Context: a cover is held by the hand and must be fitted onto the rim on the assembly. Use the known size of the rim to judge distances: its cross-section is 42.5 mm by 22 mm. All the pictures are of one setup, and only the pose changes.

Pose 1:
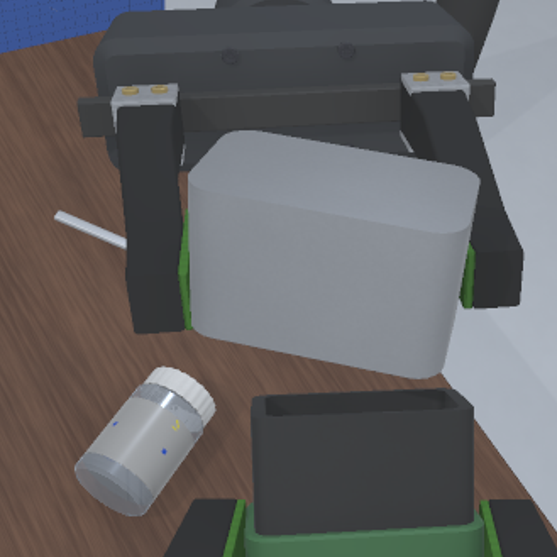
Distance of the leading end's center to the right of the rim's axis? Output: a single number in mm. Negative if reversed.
-6

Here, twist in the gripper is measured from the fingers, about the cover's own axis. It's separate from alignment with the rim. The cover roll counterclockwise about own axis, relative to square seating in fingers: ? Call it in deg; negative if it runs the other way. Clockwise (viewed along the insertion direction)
-19

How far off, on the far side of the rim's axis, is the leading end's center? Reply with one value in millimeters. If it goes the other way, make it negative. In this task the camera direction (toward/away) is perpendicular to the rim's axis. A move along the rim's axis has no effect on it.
-6

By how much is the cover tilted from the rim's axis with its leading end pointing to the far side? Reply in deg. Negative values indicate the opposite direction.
28
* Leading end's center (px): (326, 318)
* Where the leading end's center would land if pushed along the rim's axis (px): (328, 409)
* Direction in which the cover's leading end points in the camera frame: [-0.10, 0.81, 0.57]

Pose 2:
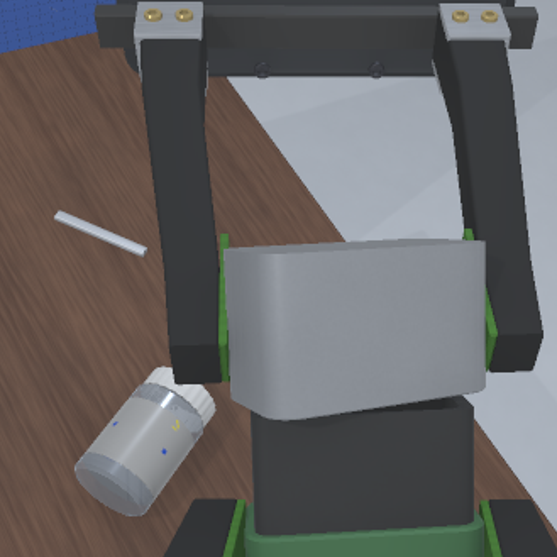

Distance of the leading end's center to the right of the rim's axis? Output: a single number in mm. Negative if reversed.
0

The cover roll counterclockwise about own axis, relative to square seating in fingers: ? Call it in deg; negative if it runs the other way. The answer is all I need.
22

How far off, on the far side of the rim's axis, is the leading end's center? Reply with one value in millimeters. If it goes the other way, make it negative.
0

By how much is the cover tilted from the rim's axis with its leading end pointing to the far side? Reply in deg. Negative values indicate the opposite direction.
1
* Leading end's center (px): (359, 393)
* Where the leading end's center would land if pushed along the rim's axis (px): (359, 401)
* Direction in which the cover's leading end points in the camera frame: [0.03, 0.99, 0.15]

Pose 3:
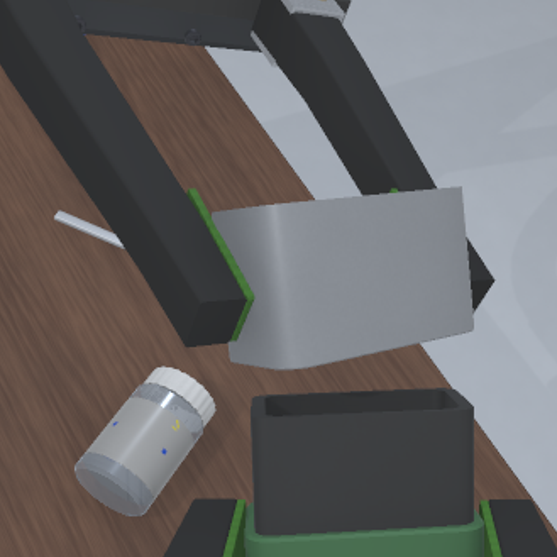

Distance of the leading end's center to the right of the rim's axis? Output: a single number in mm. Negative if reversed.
-1

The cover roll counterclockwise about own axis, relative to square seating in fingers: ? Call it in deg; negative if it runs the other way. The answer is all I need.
0

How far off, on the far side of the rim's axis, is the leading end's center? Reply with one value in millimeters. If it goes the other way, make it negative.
5

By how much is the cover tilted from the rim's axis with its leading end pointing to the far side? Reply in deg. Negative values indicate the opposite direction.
0
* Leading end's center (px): (355, 344)
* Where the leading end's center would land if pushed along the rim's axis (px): (356, 397)
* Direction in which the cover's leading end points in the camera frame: [0.10, 0.98, 0.14]

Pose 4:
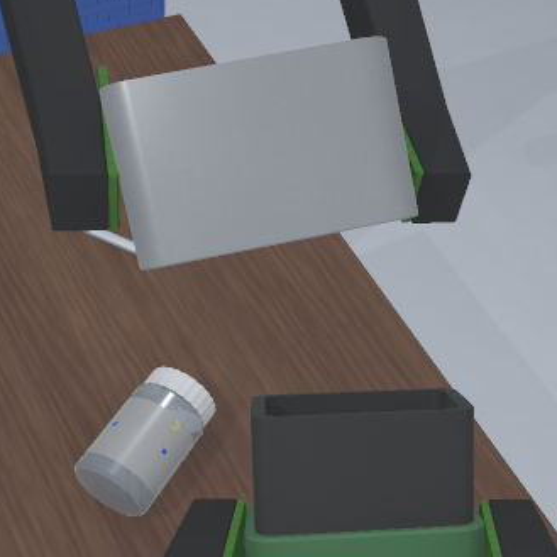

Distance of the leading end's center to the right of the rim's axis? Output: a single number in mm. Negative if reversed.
-14

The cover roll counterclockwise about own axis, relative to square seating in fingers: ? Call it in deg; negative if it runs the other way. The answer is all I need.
-12

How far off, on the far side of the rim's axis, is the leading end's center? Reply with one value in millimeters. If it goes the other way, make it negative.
-16

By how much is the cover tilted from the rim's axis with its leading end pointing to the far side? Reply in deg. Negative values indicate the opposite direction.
0
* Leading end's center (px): (280, 241)
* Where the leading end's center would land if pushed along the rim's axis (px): (286, 422)
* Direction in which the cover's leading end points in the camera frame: [0.19, 0.97, 0.14]

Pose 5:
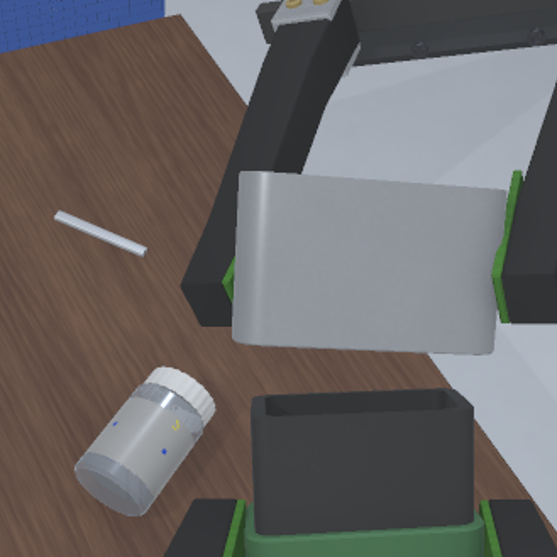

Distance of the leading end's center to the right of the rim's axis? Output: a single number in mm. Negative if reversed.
0

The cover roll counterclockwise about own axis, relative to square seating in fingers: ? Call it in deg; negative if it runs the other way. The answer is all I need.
28

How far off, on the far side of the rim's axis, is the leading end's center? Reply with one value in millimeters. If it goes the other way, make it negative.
-8

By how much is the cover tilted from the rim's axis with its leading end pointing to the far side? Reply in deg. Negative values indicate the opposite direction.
0
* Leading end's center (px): (359, 340)
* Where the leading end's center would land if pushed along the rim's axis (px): (360, 410)
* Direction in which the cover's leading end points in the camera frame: [-0.07, 0.99, 0.13]

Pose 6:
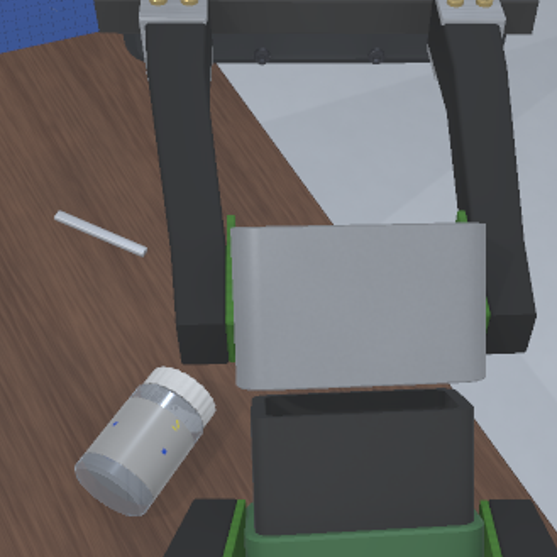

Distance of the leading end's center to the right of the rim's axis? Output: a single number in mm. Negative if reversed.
0

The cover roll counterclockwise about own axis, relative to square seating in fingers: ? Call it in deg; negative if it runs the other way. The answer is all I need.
0

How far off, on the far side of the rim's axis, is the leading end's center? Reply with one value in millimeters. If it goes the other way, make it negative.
0

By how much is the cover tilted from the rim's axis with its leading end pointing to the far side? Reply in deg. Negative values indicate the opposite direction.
0
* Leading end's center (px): (358, 374)
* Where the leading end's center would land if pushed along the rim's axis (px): (359, 402)
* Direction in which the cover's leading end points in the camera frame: [0.02, 0.99, 0.13]

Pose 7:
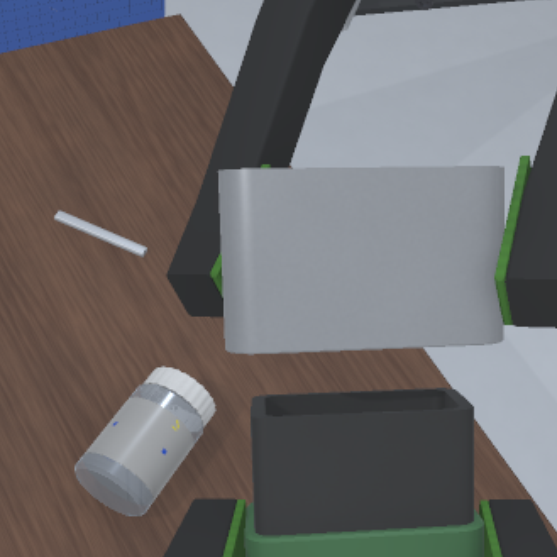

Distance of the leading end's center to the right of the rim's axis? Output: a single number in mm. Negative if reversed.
0

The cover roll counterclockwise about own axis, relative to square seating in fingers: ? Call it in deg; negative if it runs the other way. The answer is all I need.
28

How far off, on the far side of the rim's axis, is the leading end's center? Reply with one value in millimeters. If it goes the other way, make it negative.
-17

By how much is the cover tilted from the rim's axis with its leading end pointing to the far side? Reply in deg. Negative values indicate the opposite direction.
0
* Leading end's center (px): (360, 338)
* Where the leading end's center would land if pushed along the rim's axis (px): (362, 421)
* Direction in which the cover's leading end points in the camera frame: [0.02, 0.99, 0.13]

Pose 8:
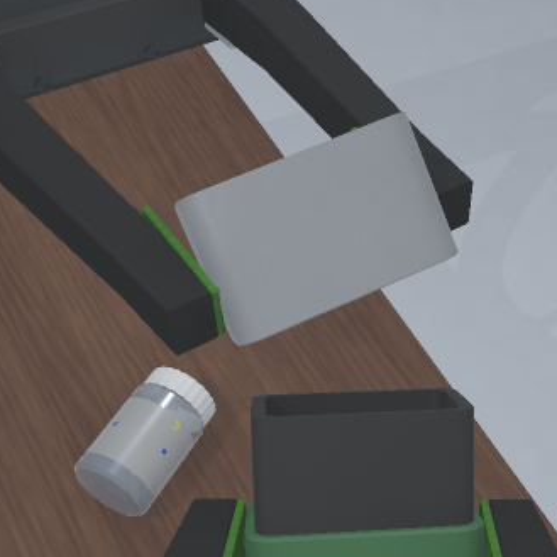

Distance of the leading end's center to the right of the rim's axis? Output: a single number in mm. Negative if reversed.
-3

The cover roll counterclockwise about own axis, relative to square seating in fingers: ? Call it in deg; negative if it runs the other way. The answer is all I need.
-14

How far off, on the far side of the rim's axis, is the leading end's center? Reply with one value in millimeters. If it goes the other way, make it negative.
7

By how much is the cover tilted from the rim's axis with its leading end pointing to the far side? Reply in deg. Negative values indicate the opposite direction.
2
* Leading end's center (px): (342, 296)
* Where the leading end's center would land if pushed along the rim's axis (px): (344, 395)
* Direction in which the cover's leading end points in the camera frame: [0.37, 0.91, 0.16]
